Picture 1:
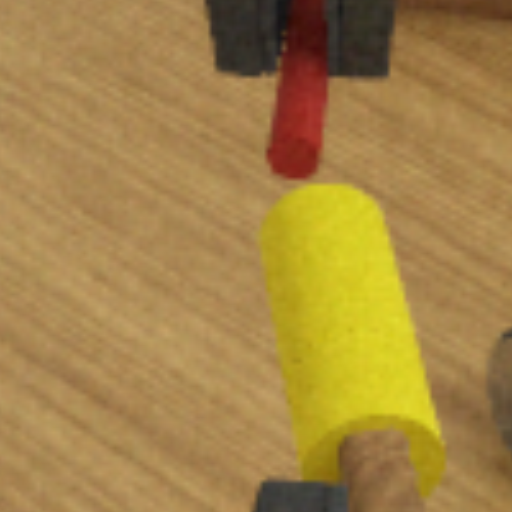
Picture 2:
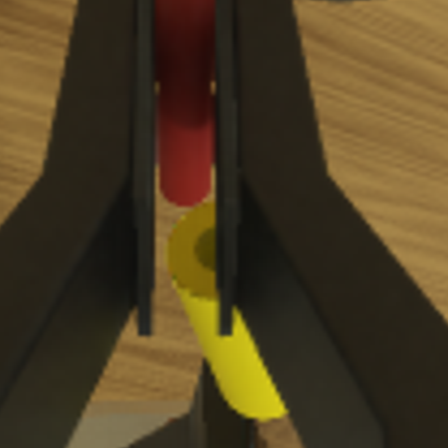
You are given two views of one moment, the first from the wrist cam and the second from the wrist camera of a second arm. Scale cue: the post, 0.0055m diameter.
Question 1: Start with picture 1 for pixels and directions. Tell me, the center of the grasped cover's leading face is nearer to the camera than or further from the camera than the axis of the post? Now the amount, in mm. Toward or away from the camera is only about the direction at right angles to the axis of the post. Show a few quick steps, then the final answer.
Picture 1: leading end at [322, 234], post at [293, 158]
Picture 2: leading end at [219, 247], post at [185, 183]
Let g be the gap along the axis, d the offset away from picture 1's camera, and s the offset to the right in picture 1
s ≈ 3.8 mm
In picture 1 it looks 6.9 mm out along the axis: 0.56 g + 0.83 d - 0.02 s = 6.9
In picture 2 it looks 7.0 mm out along the axis: 0.51 g - 0.85 d - 0.12 s = 7.0
Solving: g = 13.5 mm, d = -0.7 mm
=> 0.7 mm nearer

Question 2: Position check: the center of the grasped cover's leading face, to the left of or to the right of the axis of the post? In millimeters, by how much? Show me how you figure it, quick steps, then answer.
Leading end at [322, 234], post at [293, 158]
Gap along the axis ≈ 13.4 mm
Pushed straight on, it lands at [330, 157]
Its miss has a component of 36.7 px to the right
Scale that way ≈ 9.75 px/mm
Offset = 36.7 / 9.75 = 3.8 mm
=> 3.8 mm right

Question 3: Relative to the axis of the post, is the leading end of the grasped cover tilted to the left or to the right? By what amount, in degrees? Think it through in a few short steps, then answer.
Leading end at [322, 234]
30 mm back along its center line: [367, 441]
If it were straight, that would be at [299, 444]
The difference has a component of 67.6 px to the right
At about 11.76 px/mm, that's 67.6 / 11.76 = 5.7 mm
Its tail end leans asin(5.7 / 30) = 11° that way, so its leading end points to the left
=> 11° left
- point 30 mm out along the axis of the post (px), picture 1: [268, 344]
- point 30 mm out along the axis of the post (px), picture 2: [185, 313]
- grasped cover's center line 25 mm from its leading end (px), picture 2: [255, 343]
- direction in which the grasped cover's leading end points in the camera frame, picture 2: [-0.19, -0.65, -0.74]
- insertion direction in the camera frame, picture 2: [0.00, -0.66, -0.75]
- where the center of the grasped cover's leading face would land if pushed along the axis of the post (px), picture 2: [221, 185]
